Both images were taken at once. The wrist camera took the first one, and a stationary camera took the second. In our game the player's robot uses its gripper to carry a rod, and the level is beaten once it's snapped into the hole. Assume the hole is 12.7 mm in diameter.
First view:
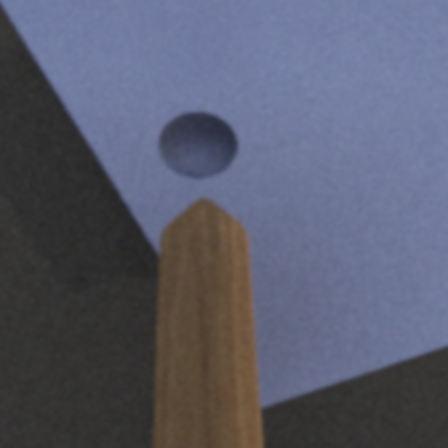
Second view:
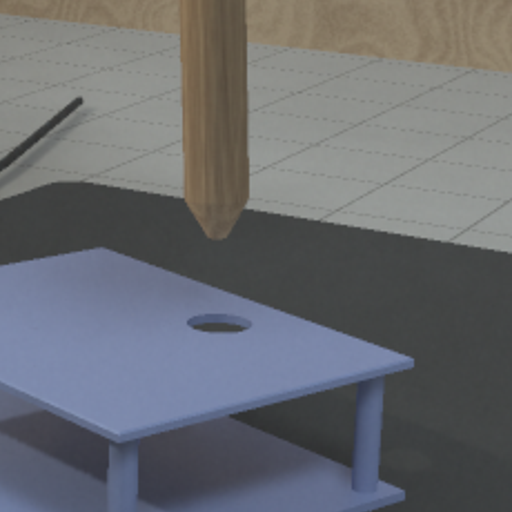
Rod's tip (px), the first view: [203, 207]
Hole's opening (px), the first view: [197, 145]
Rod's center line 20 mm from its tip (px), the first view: [205, 311]
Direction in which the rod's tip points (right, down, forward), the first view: [-0.03, -0.56, 0.83]
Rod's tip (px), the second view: [217, 237]
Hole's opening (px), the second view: [219, 323]
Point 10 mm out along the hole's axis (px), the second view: [221, 273]
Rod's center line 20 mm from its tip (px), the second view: [215, 131]
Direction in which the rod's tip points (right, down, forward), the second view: [0.02, 0.97, 0.25]
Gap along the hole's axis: 17.4 mm
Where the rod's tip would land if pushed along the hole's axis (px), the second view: [214, 324]
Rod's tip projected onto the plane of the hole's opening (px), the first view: [205, 141]

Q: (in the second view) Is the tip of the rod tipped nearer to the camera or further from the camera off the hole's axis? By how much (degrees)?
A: 5° nearer

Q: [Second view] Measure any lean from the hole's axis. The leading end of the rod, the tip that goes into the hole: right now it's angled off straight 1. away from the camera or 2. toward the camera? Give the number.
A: 2

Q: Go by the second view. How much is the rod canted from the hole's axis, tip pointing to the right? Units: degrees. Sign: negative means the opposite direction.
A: 3

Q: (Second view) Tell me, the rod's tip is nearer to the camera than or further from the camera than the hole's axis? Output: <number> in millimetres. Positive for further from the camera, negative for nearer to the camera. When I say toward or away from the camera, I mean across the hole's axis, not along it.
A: -1.1

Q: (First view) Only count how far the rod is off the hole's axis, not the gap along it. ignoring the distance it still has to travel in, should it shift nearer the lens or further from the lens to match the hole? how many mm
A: further from the lens, 0.9 mm

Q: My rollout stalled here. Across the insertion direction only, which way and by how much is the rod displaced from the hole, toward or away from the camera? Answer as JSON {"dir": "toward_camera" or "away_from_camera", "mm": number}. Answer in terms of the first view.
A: {"dir": "toward_camera", "mm": 0.9}

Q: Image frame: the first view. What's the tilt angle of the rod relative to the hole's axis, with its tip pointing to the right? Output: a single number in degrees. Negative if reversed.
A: -2
